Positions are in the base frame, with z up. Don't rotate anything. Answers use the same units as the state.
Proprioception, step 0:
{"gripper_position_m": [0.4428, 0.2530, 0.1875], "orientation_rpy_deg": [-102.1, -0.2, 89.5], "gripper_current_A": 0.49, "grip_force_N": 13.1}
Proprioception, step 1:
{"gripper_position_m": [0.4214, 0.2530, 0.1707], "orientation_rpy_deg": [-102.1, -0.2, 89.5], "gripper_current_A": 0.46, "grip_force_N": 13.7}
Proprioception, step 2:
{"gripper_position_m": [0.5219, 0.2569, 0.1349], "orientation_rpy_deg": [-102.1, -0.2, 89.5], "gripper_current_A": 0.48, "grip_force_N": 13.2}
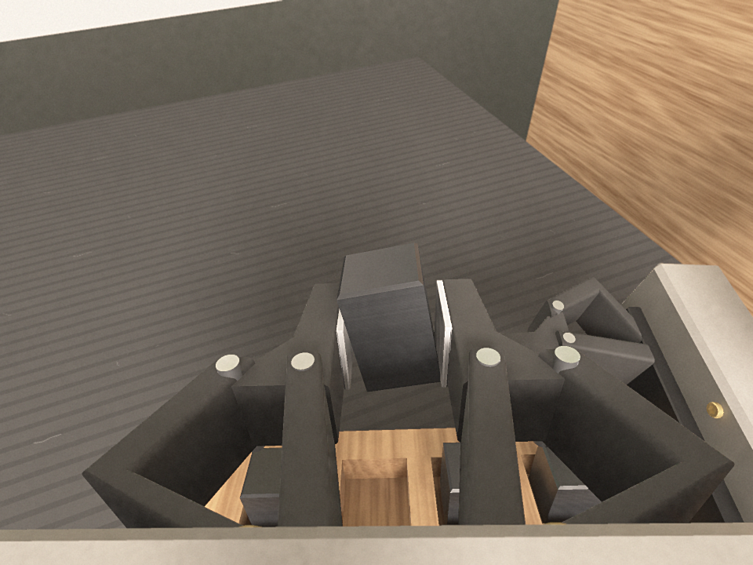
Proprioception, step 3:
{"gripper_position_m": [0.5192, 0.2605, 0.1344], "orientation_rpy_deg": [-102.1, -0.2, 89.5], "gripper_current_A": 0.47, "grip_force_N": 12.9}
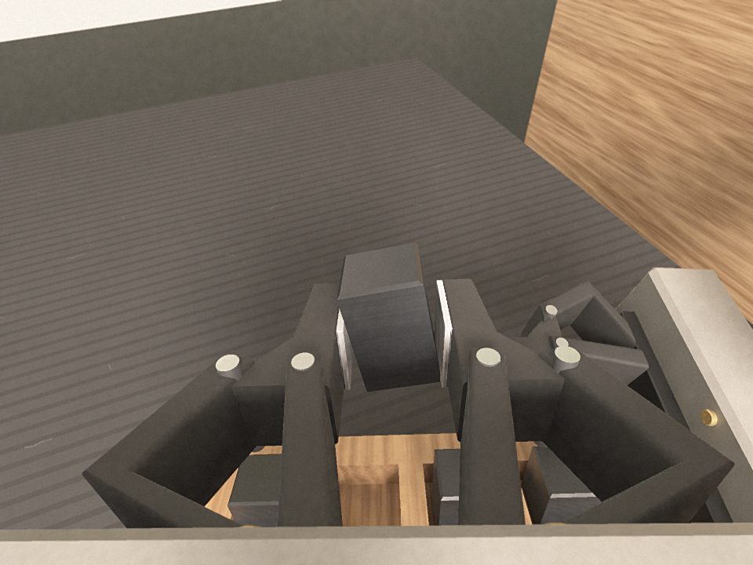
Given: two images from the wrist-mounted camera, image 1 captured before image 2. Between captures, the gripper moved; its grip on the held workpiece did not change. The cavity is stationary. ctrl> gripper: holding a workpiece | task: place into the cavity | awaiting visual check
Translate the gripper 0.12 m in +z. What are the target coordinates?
[0.5192, 0.2605, 0.2544]

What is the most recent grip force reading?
12.9 N
